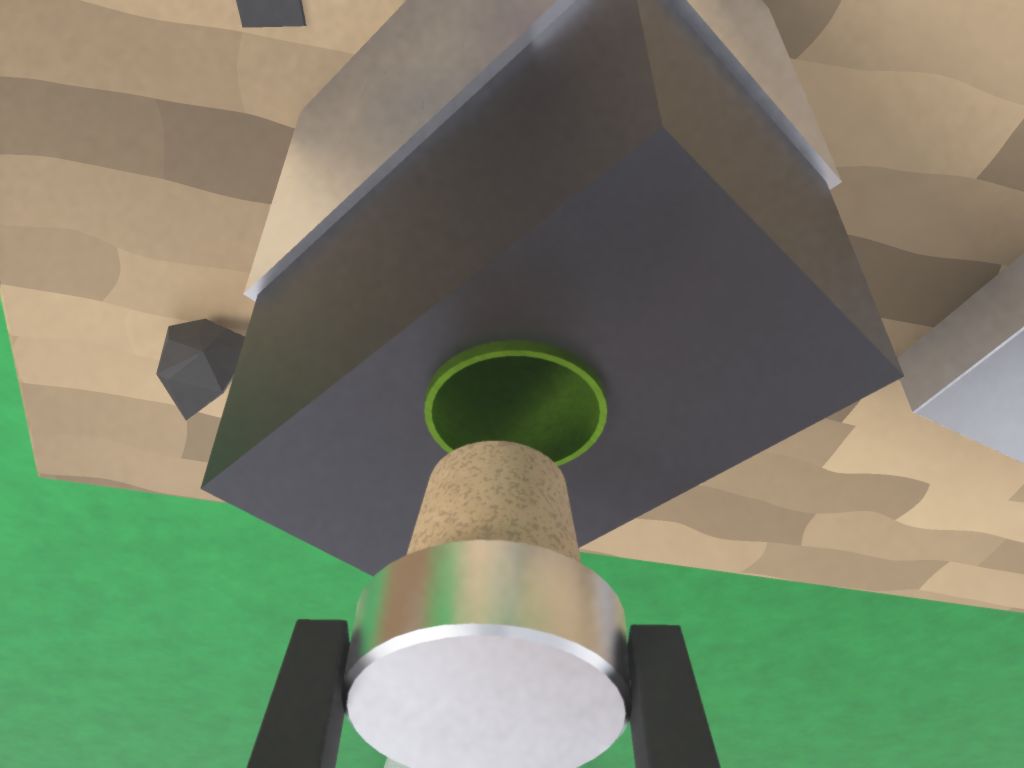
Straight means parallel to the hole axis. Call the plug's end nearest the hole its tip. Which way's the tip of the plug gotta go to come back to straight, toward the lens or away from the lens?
Toward
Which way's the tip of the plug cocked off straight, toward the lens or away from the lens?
Away
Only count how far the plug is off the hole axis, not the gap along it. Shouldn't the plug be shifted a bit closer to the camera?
Yes
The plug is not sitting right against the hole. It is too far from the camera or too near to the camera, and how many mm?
Too far from the camera, by 6.4 mm.
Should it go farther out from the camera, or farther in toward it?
Farther in toward the camera, 6.4 mm.
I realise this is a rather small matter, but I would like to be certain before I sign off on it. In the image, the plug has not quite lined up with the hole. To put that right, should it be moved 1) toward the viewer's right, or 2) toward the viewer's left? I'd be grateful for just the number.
1
